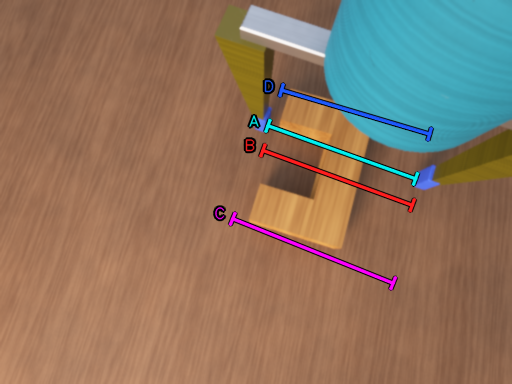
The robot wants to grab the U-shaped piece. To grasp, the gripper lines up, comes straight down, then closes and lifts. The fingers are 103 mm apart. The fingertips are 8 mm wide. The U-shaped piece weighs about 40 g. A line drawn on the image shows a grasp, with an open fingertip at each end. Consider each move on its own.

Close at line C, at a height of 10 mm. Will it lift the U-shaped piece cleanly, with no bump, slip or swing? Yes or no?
No

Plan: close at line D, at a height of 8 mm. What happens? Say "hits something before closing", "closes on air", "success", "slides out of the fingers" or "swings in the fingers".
slides out of the fingers

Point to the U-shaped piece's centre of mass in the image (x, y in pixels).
(318, 170)
